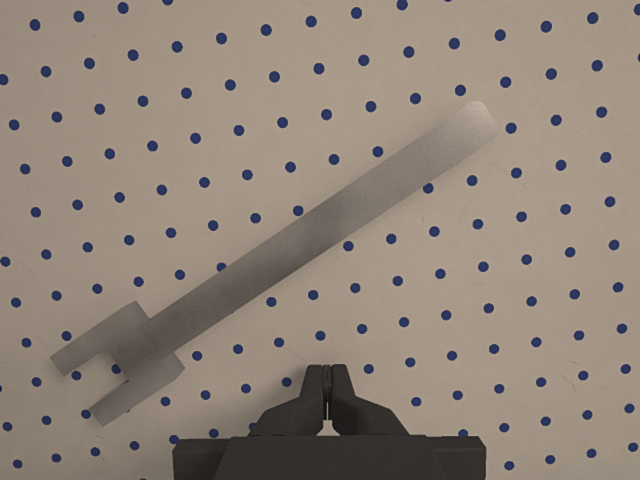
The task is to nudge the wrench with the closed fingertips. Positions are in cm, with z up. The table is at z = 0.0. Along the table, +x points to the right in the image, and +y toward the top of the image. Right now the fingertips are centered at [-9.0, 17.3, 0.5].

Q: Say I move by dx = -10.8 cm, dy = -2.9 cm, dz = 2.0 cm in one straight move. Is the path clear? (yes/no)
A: yes

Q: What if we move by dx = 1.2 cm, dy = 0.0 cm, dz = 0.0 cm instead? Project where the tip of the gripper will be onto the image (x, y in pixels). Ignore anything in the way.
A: [355, 380]

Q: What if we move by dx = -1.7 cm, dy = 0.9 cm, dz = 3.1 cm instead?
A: [277, 398]
